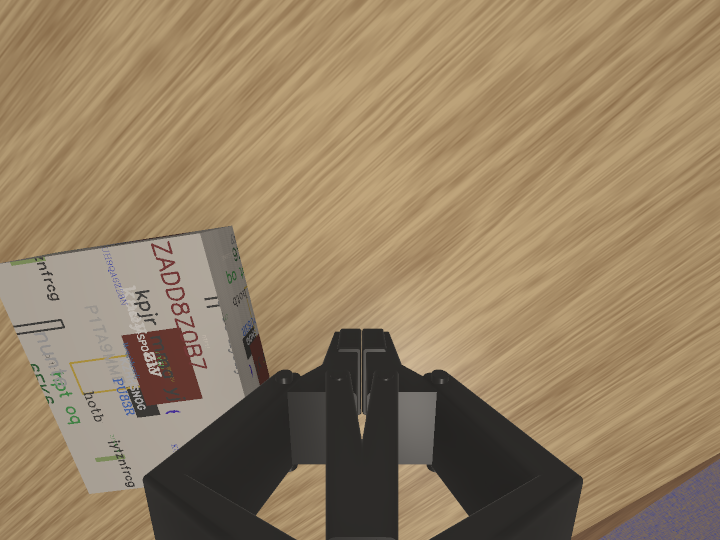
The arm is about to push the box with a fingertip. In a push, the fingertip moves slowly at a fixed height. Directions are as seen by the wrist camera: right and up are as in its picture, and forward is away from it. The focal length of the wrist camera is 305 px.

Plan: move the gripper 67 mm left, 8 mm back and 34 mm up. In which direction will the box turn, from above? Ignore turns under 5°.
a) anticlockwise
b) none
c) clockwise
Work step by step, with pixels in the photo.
The push goes from [361, 358] to [178, 271].
In the photo, it goes mostly left.
The center of mass is at [160, 360]. Projected to the push's height, it's at [163, 357].
The push's line passes above the center of mass.
Pushing left, above the center of mass, turns it counterclockwise.
Answer: a
